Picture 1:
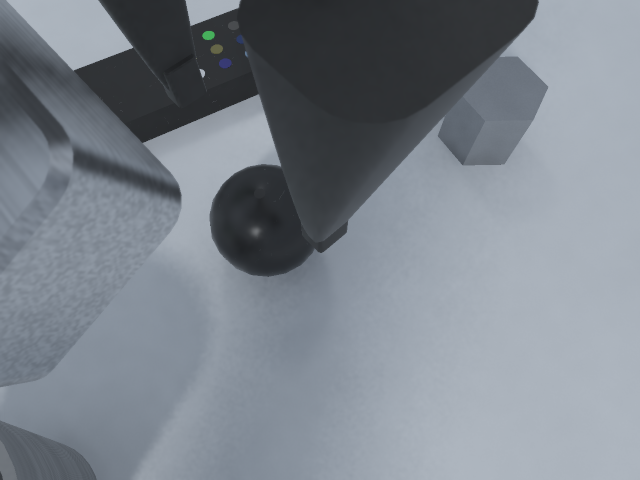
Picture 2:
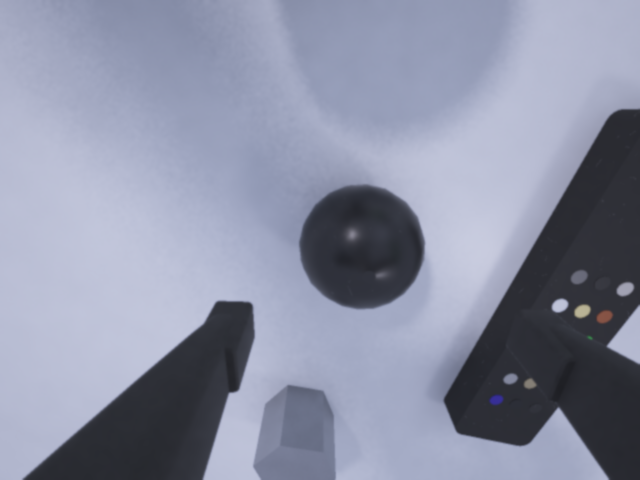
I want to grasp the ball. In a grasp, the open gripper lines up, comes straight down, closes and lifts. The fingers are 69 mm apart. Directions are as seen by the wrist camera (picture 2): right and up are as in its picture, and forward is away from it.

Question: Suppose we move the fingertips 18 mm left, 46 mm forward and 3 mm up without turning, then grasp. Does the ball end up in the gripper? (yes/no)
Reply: no

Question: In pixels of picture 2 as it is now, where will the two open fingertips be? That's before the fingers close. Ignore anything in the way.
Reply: (234, 285) and (399, 289)

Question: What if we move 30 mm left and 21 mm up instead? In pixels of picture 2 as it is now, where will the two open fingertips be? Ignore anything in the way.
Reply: (144, 241) and (399, 249)

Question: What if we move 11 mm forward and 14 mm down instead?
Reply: (262, 357) and (487, 364)
